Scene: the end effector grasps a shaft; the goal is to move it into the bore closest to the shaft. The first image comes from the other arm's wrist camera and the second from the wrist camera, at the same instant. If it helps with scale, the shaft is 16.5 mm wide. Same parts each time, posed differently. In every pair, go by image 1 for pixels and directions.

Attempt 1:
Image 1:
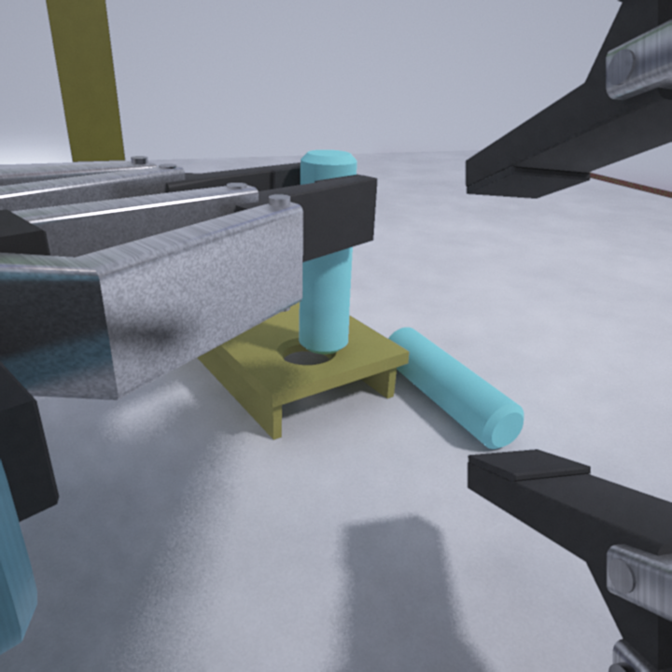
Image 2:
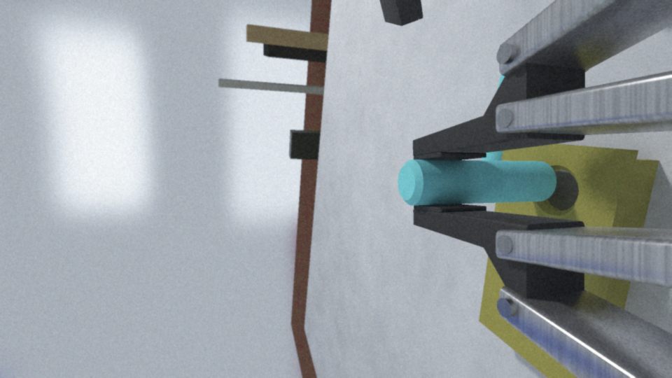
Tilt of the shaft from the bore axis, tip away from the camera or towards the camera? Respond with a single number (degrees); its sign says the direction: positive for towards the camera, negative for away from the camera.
0
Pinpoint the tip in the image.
(323, 345)
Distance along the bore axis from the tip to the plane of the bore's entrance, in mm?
2.1 mm

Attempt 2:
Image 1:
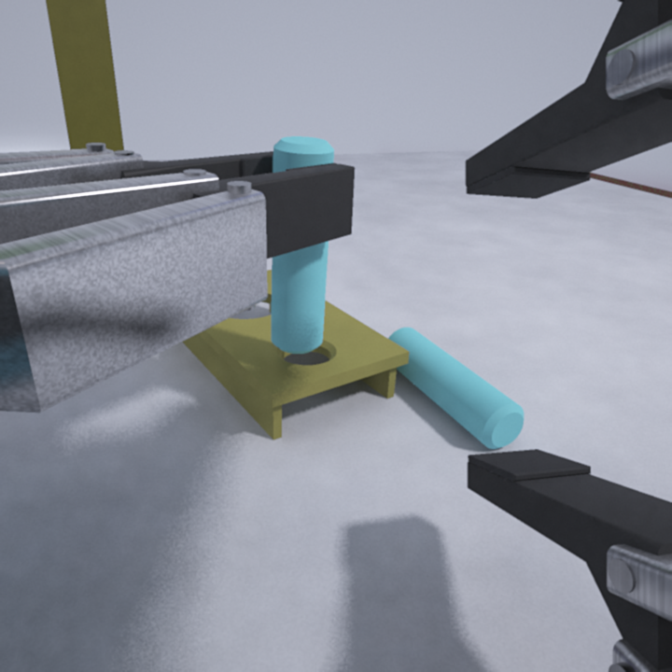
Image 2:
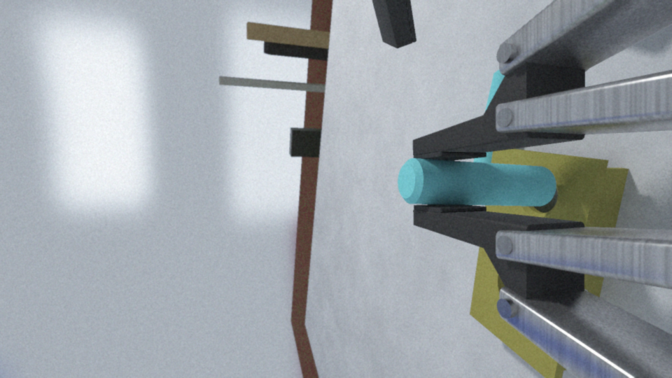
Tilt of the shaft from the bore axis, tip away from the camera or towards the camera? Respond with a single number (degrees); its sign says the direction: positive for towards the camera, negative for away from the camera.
-2
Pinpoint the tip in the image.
(296, 344)
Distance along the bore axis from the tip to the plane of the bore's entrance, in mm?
6.7 mm

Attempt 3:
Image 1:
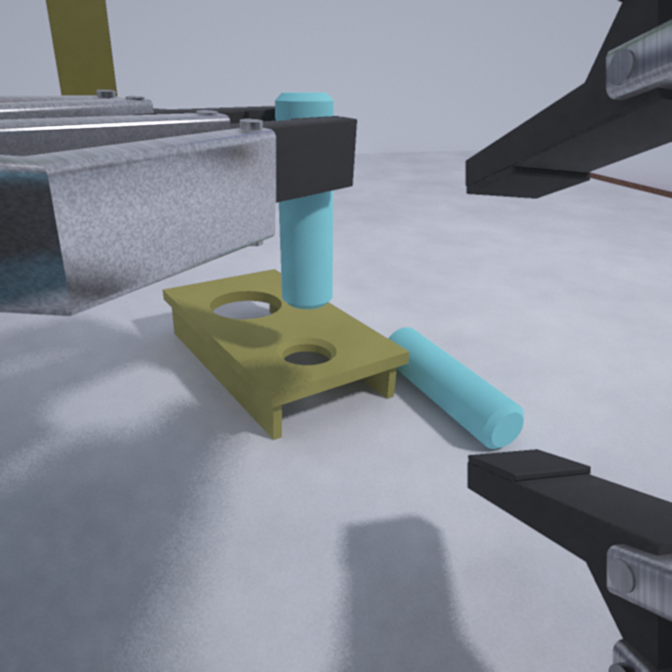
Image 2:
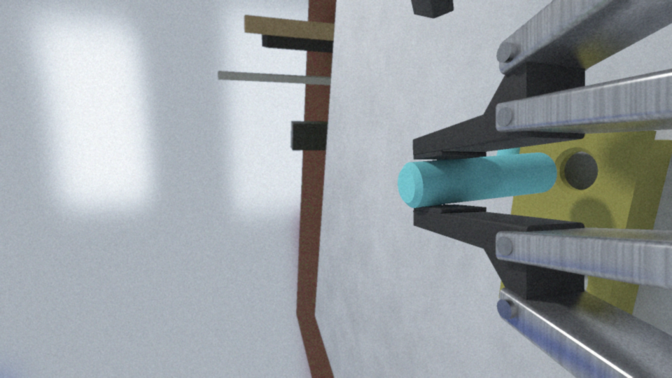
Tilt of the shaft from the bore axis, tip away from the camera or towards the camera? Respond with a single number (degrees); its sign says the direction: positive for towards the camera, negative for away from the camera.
2
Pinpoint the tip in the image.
(307, 302)
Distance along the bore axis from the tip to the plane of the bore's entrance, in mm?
17.9 mm

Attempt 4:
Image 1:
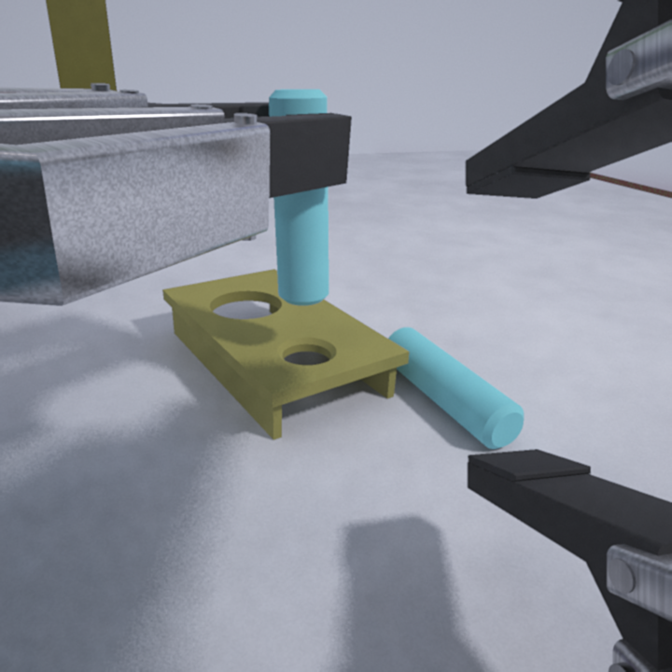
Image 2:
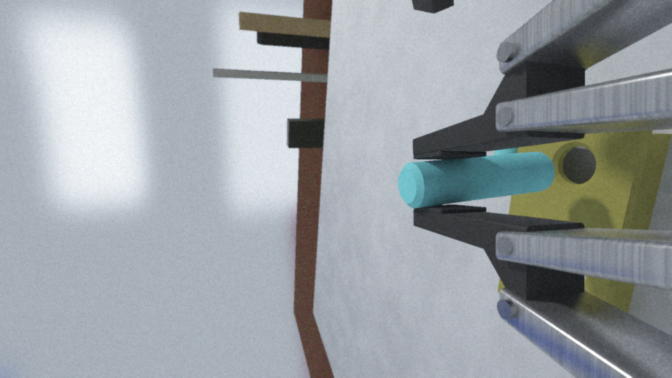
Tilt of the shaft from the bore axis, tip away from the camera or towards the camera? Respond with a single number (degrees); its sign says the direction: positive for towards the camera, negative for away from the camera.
2
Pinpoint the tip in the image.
(303, 298)
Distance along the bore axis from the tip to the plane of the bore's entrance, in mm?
18.6 mm

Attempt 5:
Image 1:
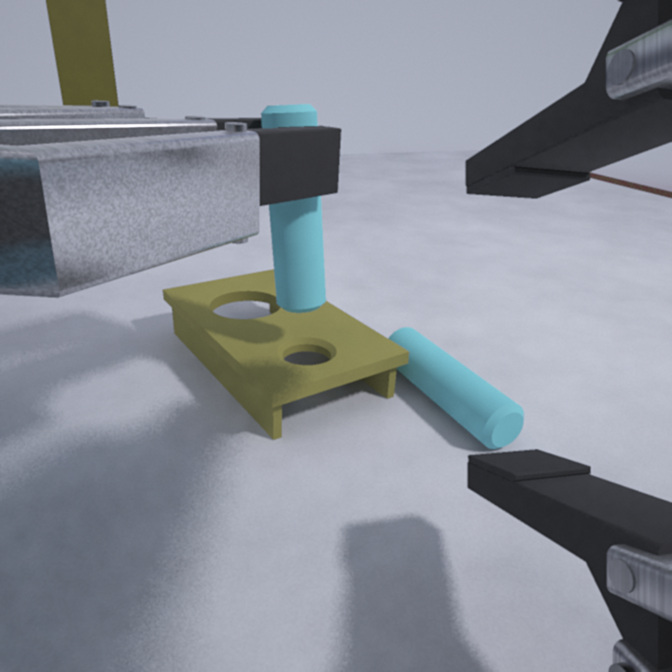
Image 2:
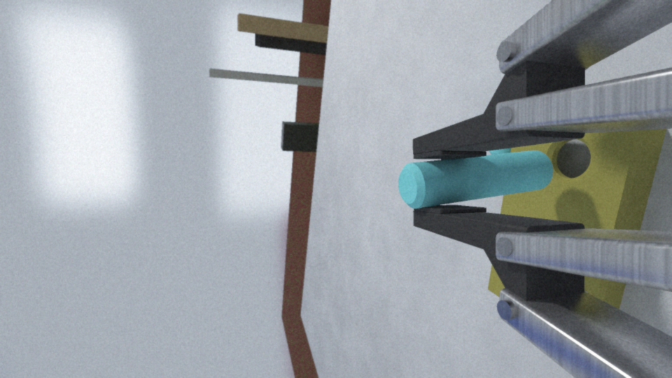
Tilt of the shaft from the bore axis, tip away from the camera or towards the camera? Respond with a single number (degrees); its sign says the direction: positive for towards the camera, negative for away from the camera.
4
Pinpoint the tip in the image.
(301, 306)
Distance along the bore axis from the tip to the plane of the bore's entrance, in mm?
14.3 mm

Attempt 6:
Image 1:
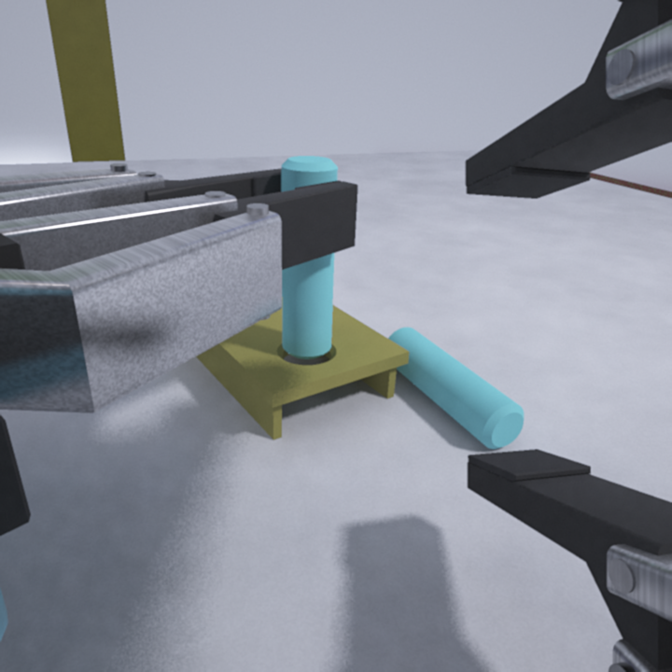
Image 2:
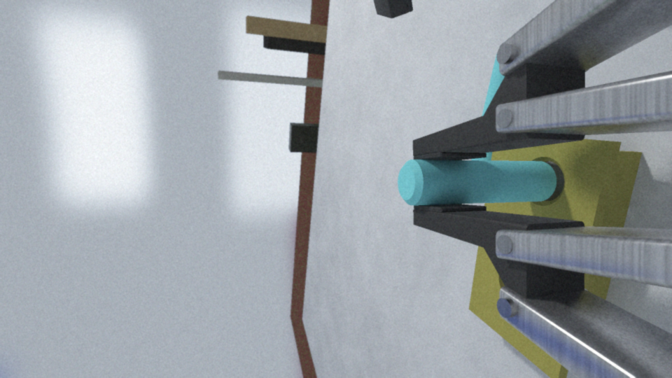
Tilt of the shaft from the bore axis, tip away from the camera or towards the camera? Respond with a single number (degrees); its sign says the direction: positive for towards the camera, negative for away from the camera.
0
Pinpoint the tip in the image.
(306, 350)
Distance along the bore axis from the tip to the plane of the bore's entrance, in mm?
0.1 mm
